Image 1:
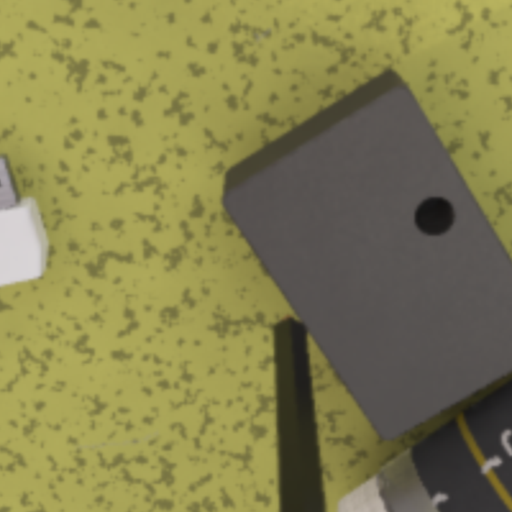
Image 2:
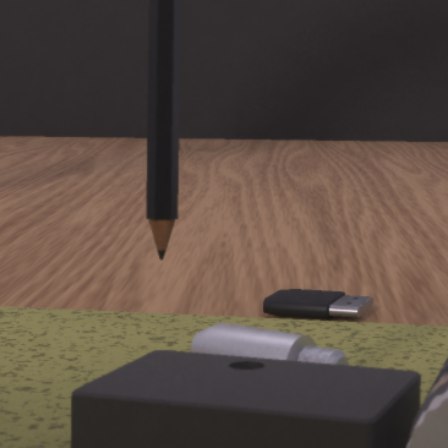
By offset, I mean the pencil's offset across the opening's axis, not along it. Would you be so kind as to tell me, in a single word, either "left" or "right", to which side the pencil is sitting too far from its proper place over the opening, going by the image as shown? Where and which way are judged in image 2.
left

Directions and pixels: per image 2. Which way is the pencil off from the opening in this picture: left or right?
left

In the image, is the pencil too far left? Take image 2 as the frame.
Yes

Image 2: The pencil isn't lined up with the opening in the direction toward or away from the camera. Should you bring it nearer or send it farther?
Farther

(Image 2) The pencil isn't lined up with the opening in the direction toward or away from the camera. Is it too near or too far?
Too near
